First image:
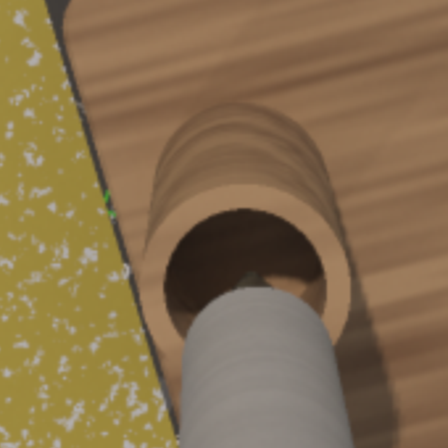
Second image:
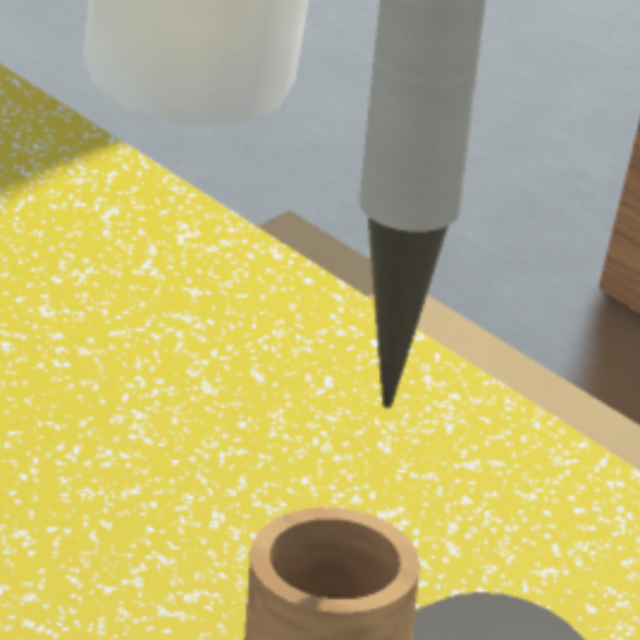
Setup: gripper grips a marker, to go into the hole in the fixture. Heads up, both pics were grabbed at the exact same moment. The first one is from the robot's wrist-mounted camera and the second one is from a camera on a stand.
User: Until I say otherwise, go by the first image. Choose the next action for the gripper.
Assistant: Shift the marker 7.6 mm down in the image. Then slide it straight in.
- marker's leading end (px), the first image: (251, 277)
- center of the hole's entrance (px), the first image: (245, 290)
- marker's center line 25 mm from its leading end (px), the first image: (256, 337)
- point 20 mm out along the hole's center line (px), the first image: (247, 335)
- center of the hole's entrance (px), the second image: (335, 558)
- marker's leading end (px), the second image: (387, 406)
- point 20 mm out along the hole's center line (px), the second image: (344, 447)
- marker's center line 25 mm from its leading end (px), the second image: (403, 258)
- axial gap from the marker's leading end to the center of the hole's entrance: 24.3 mm
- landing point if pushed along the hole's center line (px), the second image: (374, 541)
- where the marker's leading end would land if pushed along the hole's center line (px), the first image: (248, 226)
